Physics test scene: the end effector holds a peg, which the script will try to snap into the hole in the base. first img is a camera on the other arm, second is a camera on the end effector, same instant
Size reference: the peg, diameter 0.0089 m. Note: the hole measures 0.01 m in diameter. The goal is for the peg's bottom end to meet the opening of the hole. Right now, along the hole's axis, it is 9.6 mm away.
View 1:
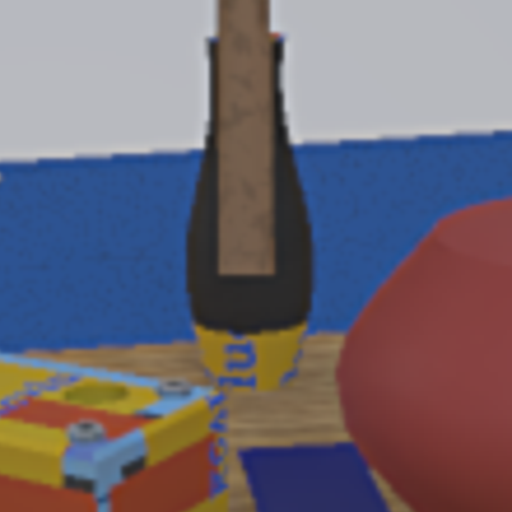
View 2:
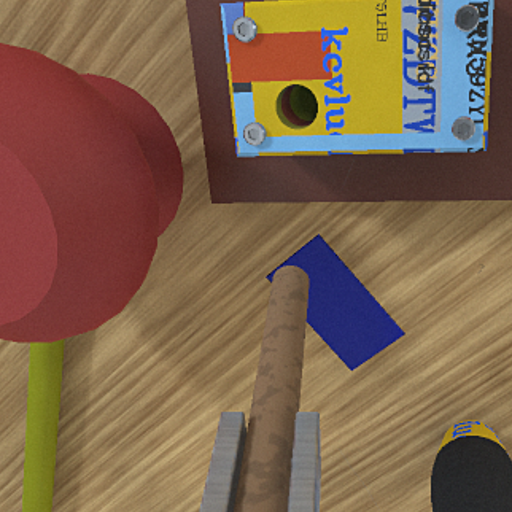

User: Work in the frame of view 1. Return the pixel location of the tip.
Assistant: [246, 274]
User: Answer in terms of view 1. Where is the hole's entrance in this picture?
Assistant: [96, 393]
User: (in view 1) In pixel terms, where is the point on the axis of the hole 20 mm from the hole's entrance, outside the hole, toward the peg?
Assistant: [90, 265]
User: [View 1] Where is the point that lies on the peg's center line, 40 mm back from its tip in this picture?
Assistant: [243, 27]
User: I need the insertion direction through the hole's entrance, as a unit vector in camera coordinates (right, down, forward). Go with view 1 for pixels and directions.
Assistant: [0.05, 0.95, 0.32]
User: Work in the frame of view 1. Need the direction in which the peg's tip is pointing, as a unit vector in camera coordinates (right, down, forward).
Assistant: [0.02, 1.00, 0.09]
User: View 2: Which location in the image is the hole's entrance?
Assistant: [296, 107]
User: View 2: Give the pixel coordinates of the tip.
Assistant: [290, 281]
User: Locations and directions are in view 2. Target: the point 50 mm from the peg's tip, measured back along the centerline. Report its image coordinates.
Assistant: [272, 434]
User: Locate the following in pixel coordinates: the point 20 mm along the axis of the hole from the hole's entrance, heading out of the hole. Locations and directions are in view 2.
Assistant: [277, 117]
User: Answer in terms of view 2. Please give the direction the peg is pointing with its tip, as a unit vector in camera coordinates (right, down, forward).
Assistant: [0.00, -0.57, 0.82]
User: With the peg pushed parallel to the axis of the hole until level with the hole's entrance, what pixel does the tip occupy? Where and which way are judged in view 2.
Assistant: [298, 267]
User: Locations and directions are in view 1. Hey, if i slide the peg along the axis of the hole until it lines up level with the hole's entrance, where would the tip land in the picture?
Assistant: [247, 330]
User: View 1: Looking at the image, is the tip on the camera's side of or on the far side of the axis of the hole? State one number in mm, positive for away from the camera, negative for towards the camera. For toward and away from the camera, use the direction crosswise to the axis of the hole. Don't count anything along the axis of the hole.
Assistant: +31.2
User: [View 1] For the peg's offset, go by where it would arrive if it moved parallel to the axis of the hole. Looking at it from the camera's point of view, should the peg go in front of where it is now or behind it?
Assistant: front
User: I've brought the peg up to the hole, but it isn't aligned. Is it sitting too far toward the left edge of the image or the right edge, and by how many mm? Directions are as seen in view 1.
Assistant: The right edge, 24.1 mm
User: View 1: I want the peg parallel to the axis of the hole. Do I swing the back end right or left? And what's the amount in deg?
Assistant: left, 0.9°
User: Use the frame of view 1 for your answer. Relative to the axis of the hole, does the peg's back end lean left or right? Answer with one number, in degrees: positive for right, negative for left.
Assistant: +0.9
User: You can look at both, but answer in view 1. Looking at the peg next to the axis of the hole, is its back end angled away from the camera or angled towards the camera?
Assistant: away
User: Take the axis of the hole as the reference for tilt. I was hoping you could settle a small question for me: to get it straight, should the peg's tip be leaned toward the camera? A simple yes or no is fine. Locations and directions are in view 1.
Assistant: No
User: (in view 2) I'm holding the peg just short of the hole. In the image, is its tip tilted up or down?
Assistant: Up
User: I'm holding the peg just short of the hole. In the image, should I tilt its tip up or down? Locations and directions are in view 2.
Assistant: Down
